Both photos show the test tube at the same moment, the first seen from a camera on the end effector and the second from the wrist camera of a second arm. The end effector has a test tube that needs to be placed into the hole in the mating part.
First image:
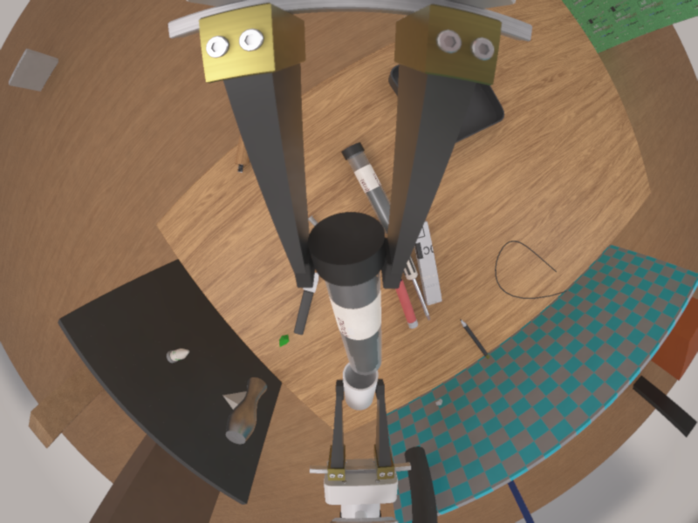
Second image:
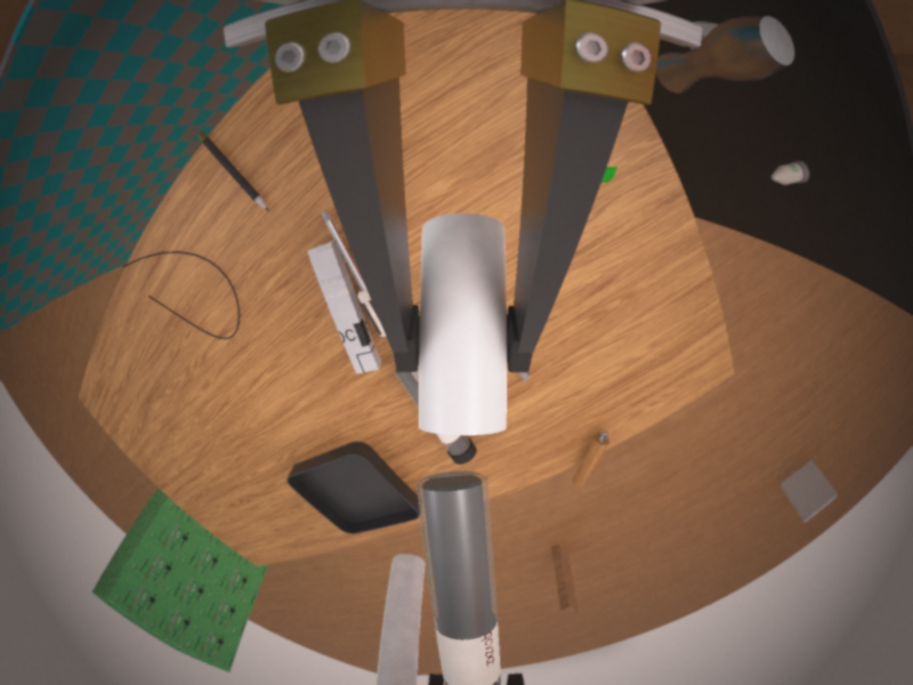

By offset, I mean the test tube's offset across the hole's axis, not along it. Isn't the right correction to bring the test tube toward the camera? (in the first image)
Yes
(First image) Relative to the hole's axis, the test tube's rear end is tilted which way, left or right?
Left
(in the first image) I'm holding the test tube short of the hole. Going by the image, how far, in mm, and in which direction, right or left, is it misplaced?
3.3 mm, right
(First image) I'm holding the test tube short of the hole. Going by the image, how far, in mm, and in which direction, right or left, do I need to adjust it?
3.3 mm, left
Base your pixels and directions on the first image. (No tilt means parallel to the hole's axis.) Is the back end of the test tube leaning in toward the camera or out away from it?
toward
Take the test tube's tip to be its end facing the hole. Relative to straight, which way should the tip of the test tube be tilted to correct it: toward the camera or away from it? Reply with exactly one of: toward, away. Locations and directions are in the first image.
toward
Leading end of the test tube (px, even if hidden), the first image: (365, 360)
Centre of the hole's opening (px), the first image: (360, 374)
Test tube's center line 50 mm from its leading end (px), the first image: (361, 333)
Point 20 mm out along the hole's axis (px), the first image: (361, 365)
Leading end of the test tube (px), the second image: (451, 478)
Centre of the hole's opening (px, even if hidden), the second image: (462, 426)
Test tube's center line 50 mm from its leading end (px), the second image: (462, 589)
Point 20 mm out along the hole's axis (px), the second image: (461, 480)
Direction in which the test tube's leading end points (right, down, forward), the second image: [-0.09, -0.99, 0.12]
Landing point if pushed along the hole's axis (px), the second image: (452, 424)
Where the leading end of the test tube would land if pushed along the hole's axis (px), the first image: (364, 369)
